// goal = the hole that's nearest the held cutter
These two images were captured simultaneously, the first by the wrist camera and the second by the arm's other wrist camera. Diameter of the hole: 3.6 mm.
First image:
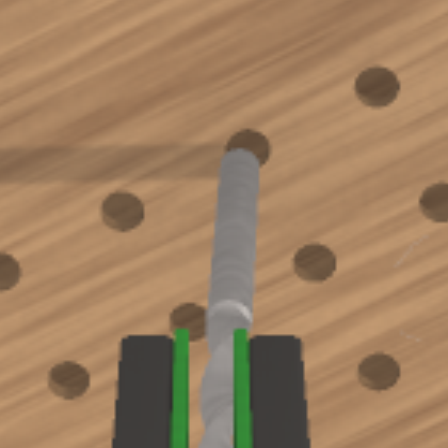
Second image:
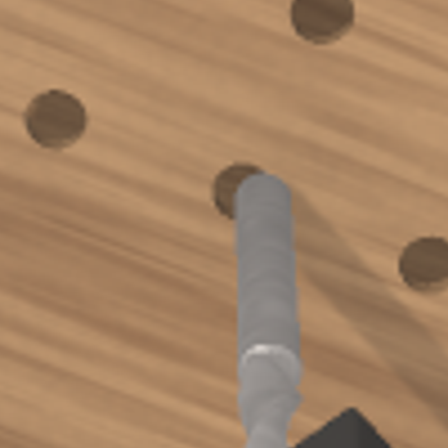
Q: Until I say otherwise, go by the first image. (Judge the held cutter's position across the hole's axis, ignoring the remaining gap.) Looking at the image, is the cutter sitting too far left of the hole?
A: Yes
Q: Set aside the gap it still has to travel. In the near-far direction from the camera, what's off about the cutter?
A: It's too far from the camera.
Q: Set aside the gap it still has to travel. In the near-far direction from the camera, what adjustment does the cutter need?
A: Move it nearer the camera.
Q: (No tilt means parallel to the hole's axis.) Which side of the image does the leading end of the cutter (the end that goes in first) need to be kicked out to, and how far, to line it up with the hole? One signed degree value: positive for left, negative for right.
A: 3°
